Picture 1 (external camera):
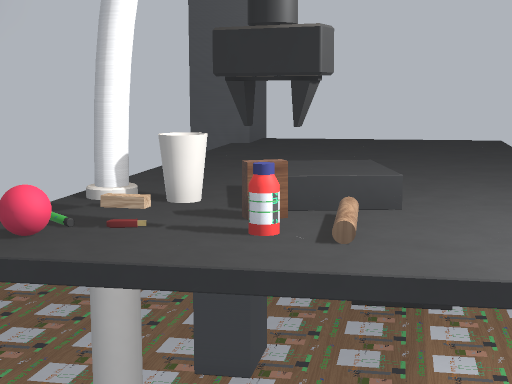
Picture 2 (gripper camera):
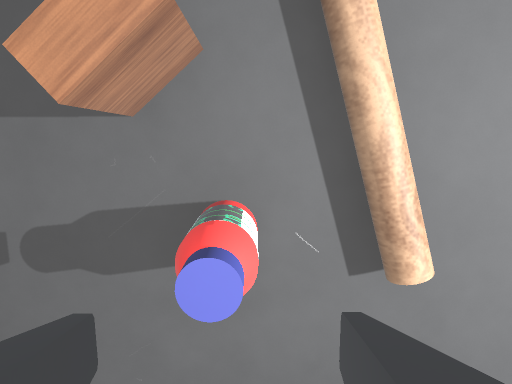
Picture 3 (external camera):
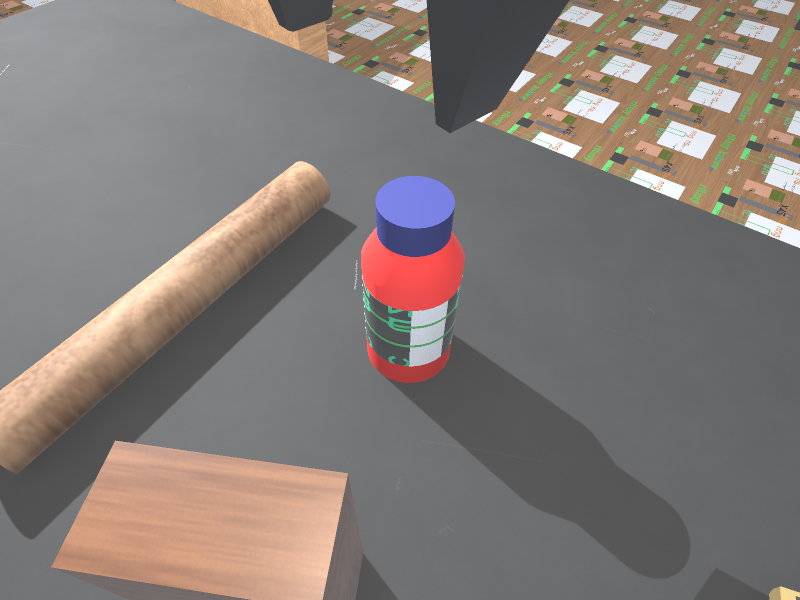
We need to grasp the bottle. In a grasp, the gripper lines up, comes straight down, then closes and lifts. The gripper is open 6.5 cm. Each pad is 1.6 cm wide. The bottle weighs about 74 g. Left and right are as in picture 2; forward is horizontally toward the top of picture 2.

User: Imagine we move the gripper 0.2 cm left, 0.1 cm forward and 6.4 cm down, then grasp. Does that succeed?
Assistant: Yes

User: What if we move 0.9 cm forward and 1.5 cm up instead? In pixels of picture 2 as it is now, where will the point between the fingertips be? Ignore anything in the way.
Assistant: (209, 342)
